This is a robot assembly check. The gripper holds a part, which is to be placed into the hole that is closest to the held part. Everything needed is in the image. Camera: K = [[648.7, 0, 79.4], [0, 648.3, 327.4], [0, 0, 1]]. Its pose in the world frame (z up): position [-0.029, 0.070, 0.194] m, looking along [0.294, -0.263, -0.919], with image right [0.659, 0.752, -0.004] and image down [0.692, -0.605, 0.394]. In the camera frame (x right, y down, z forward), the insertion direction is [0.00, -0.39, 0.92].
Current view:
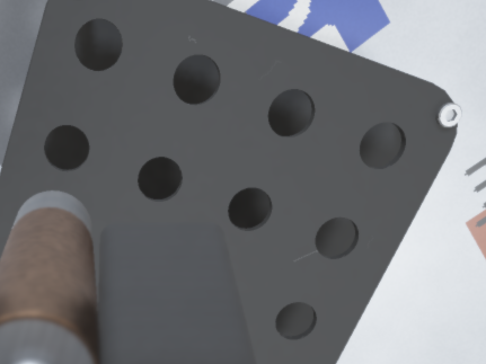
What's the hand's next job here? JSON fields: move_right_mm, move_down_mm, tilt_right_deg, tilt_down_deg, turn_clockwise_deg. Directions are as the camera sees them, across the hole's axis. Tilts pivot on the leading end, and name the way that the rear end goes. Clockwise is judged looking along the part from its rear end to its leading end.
{"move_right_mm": 0.0, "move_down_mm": 0.4, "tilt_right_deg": 0, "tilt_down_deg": 0, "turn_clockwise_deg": 0}
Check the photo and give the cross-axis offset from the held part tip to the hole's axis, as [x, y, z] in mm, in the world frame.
[0.3, -0.3, 0.0]
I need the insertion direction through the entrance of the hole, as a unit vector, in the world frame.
[0.00, 0.00, -1.00]
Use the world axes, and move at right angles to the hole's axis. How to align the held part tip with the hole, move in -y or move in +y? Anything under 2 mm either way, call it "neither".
neither
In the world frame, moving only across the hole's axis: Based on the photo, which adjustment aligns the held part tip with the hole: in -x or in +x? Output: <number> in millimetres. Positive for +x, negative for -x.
+0.3
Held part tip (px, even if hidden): [53, 228]
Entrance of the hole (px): [66, 148]
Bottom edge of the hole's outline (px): [67, 171]
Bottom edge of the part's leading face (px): [54, 264]
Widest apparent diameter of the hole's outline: 47 px
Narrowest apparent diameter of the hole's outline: 45 px
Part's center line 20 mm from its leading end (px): [46, 275]
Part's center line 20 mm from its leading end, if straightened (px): [45, 275]
